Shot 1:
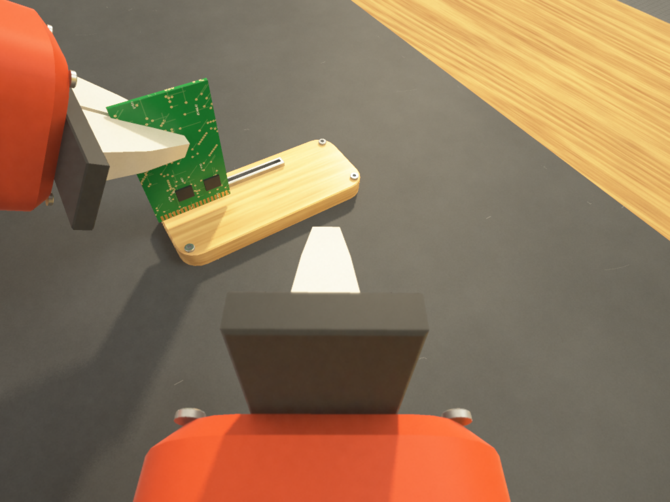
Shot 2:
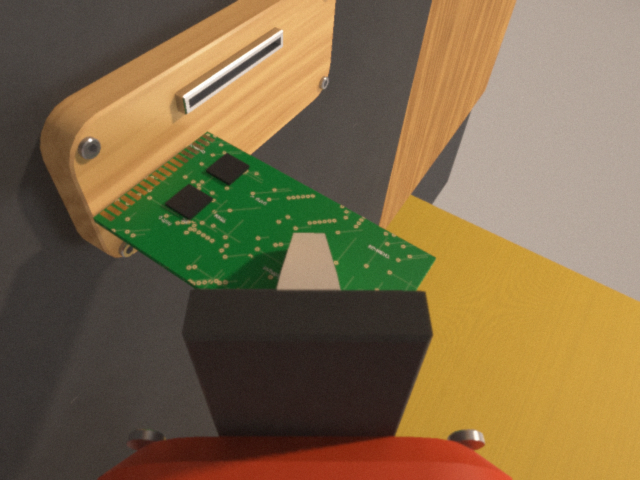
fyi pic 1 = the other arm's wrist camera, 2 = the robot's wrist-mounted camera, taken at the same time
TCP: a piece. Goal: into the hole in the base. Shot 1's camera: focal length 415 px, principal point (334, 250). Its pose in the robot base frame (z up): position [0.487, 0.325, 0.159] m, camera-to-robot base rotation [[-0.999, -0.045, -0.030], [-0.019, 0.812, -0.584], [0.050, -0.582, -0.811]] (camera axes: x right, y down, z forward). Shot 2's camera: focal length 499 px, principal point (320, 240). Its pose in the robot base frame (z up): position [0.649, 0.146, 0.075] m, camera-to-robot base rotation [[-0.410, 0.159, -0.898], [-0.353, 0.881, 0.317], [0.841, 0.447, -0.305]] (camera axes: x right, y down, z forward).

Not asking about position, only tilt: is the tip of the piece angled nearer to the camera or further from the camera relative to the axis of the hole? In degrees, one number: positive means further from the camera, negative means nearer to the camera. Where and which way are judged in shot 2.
-2

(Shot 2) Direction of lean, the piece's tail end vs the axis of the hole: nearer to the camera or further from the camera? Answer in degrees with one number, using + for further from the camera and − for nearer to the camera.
2

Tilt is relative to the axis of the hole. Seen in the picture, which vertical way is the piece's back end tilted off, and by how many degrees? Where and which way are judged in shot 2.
Down, 2°

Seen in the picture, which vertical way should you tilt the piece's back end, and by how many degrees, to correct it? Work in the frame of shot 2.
Up, 2°

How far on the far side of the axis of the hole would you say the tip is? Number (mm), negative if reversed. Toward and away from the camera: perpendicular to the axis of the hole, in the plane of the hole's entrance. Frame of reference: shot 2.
-16.4

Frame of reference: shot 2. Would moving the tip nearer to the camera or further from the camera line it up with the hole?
further

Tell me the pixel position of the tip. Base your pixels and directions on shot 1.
(195, 207)

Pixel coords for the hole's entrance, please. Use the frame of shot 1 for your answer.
(249, 172)

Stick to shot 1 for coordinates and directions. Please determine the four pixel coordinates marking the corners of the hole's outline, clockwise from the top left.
(215, 183), (279, 158), (281, 161), (217, 186)

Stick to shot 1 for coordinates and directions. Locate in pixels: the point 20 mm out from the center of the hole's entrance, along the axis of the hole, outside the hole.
(244, 143)

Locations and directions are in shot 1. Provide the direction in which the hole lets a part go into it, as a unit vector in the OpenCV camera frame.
[-0.05, 0.58, 0.81]

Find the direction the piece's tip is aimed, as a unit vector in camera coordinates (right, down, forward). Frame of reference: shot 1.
[-0.08, 0.54, 0.84]

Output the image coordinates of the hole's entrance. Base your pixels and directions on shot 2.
(238, 69)

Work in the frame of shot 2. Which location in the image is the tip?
(155, 172)

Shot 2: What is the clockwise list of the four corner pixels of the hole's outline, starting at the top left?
(188, 99), (281, 36), (281, 44), (189, 108)

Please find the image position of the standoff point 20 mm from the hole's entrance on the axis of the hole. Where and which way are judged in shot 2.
(300, 96)

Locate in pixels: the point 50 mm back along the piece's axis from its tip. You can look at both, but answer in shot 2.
(325, 275)

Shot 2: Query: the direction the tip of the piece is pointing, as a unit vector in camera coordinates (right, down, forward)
[-0.83, -0.49, 0.26]

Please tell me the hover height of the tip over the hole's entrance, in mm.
1.3 mm

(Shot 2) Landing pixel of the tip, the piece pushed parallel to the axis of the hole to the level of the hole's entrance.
(151, 170)

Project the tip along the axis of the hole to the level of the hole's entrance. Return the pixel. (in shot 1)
(195, 208)
